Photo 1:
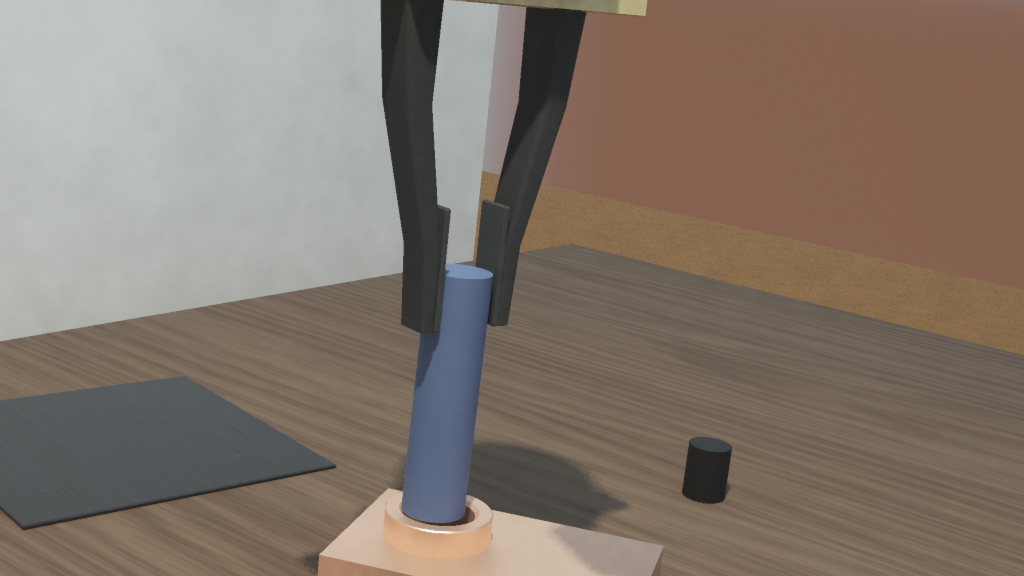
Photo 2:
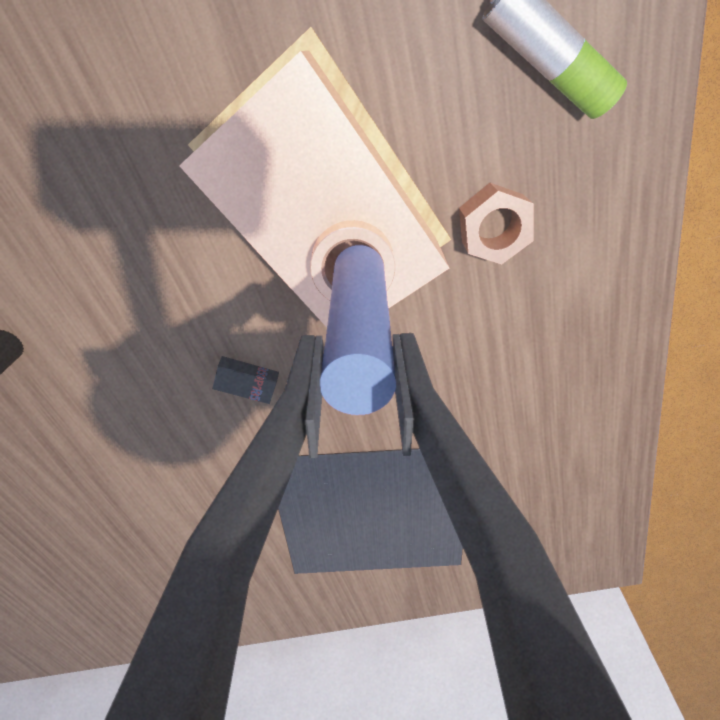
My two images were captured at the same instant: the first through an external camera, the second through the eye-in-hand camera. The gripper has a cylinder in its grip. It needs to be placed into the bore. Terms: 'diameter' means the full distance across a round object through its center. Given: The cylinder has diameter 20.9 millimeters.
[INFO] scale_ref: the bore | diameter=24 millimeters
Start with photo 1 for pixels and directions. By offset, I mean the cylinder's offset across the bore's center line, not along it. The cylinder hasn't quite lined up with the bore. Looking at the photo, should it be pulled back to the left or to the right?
It should be pulled back to the right.

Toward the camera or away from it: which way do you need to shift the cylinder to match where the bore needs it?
Away

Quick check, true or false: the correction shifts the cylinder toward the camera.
False

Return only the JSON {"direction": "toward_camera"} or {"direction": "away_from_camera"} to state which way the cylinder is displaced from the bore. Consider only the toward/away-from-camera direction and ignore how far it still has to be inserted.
{"direction": "toward_camera"}
